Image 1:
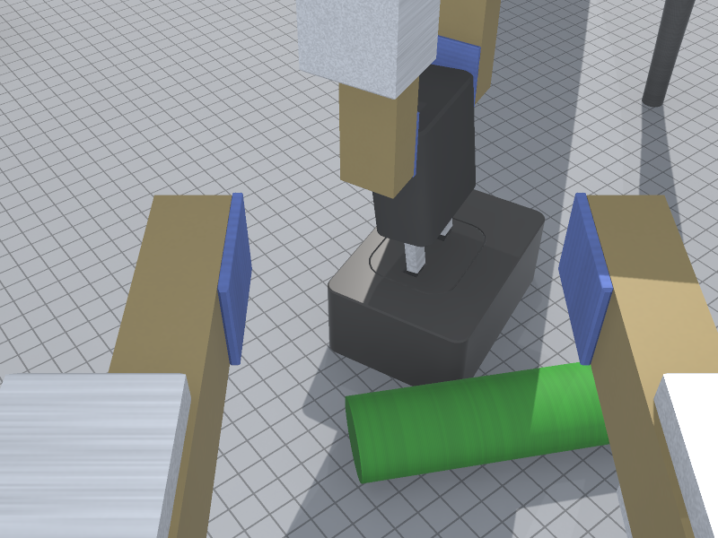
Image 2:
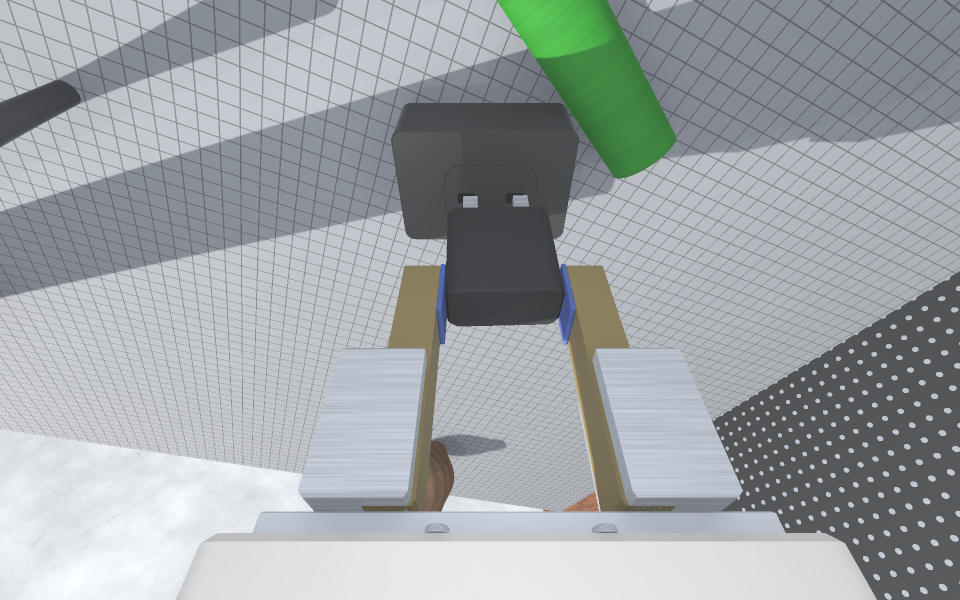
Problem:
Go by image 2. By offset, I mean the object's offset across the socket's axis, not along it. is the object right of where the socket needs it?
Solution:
yes
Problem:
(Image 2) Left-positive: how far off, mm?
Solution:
-2.0 mm
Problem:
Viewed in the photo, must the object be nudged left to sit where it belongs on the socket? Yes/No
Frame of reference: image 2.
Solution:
Yes
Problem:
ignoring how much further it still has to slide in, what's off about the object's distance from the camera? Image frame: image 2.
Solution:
it's too close
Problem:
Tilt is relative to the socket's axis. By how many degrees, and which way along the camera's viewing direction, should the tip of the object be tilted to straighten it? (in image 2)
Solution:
6° away from the camera
